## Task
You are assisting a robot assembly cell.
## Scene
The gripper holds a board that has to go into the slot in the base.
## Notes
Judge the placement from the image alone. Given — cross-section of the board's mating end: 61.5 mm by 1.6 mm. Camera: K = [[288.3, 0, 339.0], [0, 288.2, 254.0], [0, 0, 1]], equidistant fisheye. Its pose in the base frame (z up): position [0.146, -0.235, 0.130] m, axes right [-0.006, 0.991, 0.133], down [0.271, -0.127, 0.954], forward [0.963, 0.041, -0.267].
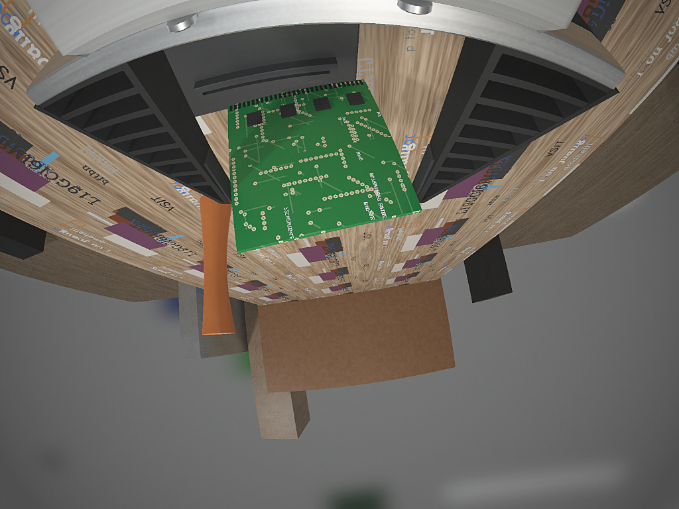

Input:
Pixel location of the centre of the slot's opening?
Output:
[264, 80]
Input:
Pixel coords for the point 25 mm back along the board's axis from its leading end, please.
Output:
[305, 129]
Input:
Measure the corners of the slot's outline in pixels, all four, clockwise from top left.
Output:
[203, 92], [328, 70], [328, 73], [204, 95]
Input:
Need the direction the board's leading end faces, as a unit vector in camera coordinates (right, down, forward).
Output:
[-0.24, -0.93, 0.30]
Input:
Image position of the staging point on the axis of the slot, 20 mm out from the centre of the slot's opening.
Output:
[263, 108]
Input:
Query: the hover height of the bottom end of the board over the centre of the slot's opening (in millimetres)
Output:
12 mm
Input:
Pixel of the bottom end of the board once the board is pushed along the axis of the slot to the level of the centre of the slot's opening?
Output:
[295, 74]
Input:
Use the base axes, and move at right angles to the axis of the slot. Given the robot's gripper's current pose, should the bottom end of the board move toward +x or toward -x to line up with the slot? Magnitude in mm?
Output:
+x, 1 mm
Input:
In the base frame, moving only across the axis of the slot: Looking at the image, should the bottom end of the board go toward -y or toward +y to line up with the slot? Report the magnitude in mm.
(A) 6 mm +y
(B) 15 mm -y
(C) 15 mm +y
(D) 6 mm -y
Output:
B
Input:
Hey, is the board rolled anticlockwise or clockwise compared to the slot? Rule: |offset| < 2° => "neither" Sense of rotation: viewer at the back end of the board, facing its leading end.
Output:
neither
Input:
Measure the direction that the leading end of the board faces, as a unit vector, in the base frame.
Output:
[0.04, -0.10, -0.99]
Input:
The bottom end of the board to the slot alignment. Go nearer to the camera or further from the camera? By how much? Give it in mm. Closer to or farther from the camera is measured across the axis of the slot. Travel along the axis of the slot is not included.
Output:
further, 3 mm
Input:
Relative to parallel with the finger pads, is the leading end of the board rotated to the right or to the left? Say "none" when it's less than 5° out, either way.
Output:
left
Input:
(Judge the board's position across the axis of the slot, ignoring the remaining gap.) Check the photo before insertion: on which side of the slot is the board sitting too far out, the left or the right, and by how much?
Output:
The right, 14 mm
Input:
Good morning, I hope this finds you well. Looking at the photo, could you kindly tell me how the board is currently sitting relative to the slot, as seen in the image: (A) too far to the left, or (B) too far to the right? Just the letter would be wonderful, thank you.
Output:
B
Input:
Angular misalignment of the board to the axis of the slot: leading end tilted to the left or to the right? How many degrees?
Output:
left, 5.6°
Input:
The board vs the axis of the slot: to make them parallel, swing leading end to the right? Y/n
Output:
yes
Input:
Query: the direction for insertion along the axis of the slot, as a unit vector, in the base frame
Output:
[0.00, 0.00, -1.00]
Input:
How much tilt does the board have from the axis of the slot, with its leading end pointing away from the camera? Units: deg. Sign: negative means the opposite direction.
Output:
3.0
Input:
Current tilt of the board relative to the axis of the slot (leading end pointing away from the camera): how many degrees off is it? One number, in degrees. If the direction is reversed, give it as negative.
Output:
3.0
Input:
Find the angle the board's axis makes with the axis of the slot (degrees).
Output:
6.4°
